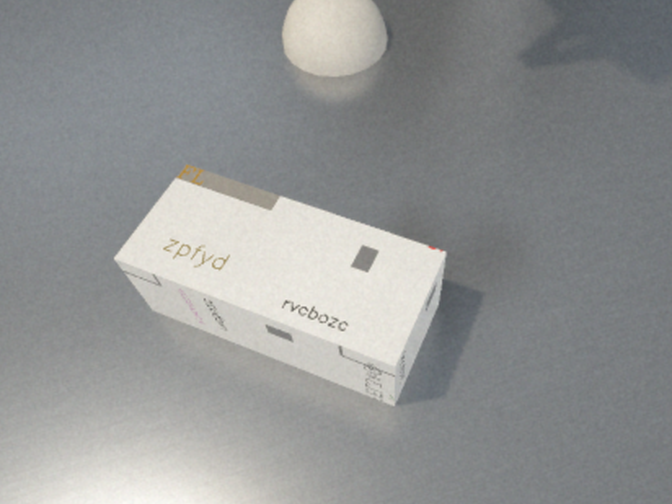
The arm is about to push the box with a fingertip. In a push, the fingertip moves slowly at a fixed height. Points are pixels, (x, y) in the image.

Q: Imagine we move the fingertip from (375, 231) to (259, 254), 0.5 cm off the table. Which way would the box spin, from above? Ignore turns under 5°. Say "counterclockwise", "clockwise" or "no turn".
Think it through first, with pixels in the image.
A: In the image, it goes mostly left.
The center of mass is at (288, 283). Projected to the push's height, it's at (294, 302).
The push's line passes above the center of mass.
Pushing left, above the center of mass, turns it counterclockwise.
Answer: counterclockwise
